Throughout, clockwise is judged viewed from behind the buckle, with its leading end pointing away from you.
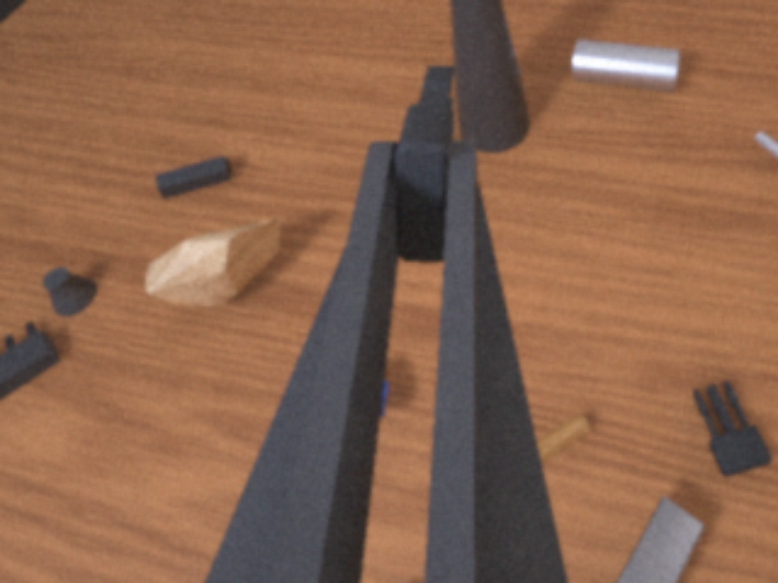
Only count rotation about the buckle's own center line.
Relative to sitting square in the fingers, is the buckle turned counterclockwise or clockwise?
clockwise
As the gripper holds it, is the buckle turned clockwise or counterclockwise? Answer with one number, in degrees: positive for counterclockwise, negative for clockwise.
-4
